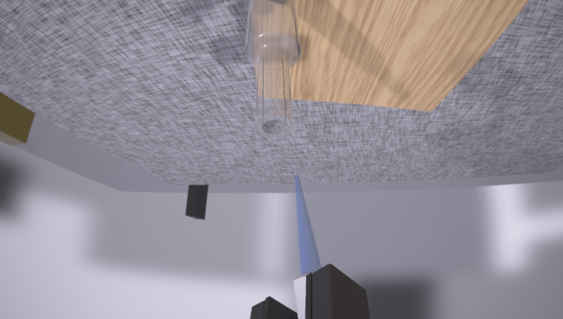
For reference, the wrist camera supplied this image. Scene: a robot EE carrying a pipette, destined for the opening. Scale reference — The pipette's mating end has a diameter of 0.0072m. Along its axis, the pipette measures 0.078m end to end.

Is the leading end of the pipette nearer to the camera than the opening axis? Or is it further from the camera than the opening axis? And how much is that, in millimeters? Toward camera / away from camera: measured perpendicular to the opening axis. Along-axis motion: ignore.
9.8 mm further

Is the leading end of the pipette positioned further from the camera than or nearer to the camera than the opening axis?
further

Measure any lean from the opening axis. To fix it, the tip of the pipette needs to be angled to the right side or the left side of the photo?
It needs to be angled to the right side.

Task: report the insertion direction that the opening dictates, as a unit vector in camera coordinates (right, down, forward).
[-0.03, -0.86, 0.51]

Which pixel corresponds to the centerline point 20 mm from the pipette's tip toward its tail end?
(304, 224)

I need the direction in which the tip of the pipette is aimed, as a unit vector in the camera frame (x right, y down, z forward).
[-0.11, -0.82, 0.57]

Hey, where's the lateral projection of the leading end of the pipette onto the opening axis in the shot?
(275, 163)

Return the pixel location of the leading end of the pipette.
(296, 175)

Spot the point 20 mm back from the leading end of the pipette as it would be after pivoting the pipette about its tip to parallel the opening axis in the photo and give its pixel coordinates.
(299, 226)

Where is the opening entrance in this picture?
(274, 127)

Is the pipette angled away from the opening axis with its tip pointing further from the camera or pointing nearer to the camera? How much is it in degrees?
4° further

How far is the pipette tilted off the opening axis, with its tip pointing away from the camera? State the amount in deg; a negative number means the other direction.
4
